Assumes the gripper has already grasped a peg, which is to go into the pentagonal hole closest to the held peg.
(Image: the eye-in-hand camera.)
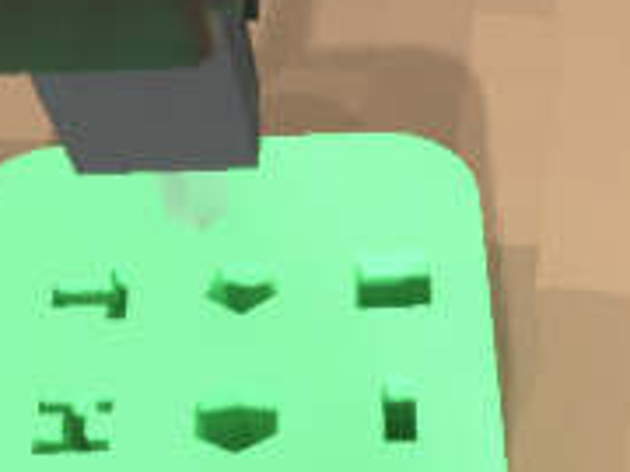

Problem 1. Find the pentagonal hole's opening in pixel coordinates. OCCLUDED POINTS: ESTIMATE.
(242, 286)

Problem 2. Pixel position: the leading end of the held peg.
(200, 205)

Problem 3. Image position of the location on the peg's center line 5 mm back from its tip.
(192, 177)

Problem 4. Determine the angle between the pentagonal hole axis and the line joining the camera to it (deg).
45°

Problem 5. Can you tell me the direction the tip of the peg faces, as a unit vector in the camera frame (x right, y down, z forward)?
[0.00, 0.34, 0.94]

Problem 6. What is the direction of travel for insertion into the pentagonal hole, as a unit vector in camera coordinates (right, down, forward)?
[0.01, 0.56, 0.83]

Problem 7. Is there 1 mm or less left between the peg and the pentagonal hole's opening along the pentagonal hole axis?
no

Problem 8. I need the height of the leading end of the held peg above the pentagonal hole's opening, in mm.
9.1 mm

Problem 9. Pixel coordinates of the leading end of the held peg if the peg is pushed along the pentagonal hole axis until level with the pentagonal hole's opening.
(213, 269)

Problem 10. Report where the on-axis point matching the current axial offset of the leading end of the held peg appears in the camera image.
(230, 222)

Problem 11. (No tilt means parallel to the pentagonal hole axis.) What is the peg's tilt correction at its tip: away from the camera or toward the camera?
The tip needs 14° toward the camera.

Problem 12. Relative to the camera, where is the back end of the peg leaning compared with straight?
Toward the camera

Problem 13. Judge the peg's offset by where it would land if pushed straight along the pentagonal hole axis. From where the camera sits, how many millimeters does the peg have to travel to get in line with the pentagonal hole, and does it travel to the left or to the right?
2.7 mm, to the right

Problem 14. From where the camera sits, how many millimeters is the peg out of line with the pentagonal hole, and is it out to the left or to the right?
2.7 mm, to the left

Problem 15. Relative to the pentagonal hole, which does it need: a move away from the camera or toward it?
toward

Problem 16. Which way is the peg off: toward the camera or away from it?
Away from the camera, 3.2 mm.
